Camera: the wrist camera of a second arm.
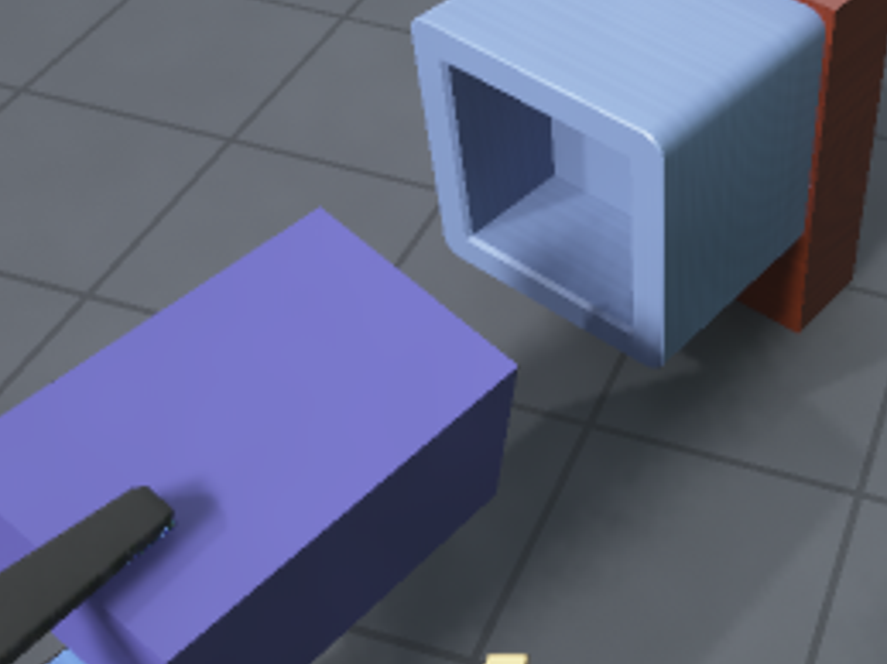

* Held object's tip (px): (413, 359)
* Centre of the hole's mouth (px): (540, 202)
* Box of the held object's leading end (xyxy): [319, 206, 518, 494]
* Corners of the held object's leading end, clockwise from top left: (319, 206), (518, 365), (496, 494), (325, 353)
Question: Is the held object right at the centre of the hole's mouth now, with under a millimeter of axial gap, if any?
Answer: No
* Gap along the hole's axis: 39.3 mm
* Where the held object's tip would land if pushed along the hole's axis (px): (583, 225)
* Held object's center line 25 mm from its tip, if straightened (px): (282, 462)
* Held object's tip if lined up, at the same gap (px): (367, 331)
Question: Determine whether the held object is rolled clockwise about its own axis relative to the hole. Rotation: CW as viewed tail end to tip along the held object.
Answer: Yes
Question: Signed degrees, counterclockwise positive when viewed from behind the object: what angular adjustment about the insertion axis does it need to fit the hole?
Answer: +13.2
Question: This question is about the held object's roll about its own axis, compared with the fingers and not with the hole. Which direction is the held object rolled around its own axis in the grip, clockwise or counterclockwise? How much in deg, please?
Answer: 10.9 deg counterclockwise
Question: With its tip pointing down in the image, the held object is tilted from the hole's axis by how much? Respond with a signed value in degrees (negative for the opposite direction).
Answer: 0.0
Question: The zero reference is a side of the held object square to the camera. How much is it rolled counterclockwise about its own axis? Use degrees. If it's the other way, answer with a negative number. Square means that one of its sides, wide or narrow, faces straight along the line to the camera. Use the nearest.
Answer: 24.1
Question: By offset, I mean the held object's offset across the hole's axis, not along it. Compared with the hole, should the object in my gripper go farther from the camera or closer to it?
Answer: It should go farther from the camera.
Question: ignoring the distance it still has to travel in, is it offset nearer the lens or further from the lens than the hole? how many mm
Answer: nearer the lens, 6.3 mm
